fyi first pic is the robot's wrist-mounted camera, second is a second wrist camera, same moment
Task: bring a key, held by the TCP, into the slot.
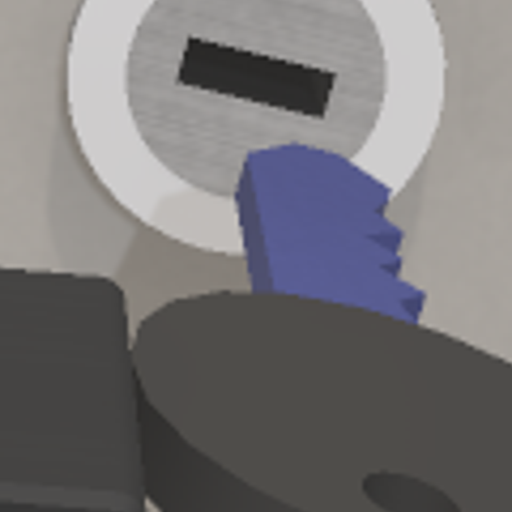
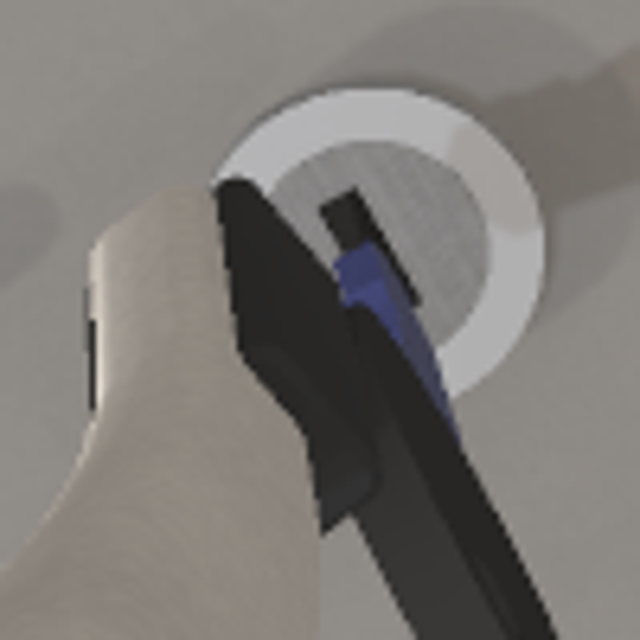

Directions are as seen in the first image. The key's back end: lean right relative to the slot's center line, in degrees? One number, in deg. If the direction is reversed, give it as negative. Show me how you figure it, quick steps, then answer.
Leading end at x=310, y=169
30 mm back along its center line: x=378, y=448
If it were straight, that would be at x=381, y=449
The difference has a component of 2.5 px left
At about 24.25 px/mm, that's 2.5 / 24.25 = 0.1 mm
Its back end leans asin(0.1 / 30) = 0° that way
So: 0
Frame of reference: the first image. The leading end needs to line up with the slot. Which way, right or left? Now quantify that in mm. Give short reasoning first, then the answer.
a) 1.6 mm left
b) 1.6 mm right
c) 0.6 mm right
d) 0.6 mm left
Leading end at x=310, y=169, slot at x=255, y=77
Gap along the axis ≈ 9.9 mm
Pushed straight in, it lands at x=292, y=96
Its miss has a component of 31.1 px right
Scale that way ≈ 19.09 px/mm
Offset = 31.1 / 19.09 = 1.6 mm
So: a
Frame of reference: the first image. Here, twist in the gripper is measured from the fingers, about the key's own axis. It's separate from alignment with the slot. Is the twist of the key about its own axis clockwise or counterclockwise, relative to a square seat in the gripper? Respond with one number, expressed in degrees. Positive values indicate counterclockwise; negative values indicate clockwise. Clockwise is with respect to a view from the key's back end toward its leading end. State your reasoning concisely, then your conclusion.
Across its leading end, its midline runs from x=288, y=164 to x=333, y=175
Square in the fingers, that would run from x=287, y=167 to x=333, y=171
So it's rolled about 10° clockwise
So: -10
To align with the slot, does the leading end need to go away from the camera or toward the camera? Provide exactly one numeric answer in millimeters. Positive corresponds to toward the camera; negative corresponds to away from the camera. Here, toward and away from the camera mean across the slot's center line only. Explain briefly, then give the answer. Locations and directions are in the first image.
The first image: leading end at x=310, y=169, slot at x=255, y=77
The second image: leading end at x=376, y=284, slot at x=369, y=255
Let g be the gap along the axis, d the offset away from the first image's camera, and s the offset to the right in the first image
s ≈ 1.6 mm
In the first image it looks 5.0 mm out along the axis: 0.36 g + 0.93 d - 0.01 s = 5.0
In the second image it looks 1.6 mm out along the axis: 0.37 g - 0.64 d - 0.68 s = 1.6
Solving: g = 9.9 mm, d = 1.5 mm
So: +1.5
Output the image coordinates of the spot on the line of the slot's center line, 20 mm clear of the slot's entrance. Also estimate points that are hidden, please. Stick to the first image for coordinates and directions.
x=290, y=231
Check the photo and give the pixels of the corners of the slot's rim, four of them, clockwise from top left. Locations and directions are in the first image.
x=189, y=36, x=336, y=73, x=322, y=119, x=175, y=82
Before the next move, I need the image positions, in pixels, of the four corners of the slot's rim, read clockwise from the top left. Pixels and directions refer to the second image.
x=315, y=207, x=356, y=186, x=423, y=302, x=382, y=324
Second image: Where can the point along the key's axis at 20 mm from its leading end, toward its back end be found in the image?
x=418, y=442
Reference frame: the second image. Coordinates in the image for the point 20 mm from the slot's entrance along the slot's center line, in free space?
x=406, y=398
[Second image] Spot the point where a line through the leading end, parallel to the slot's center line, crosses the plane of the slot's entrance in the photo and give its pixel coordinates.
x=359, y=219
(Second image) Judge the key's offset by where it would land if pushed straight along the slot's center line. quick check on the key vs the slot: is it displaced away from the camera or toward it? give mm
toward the camera, 2.2 mm
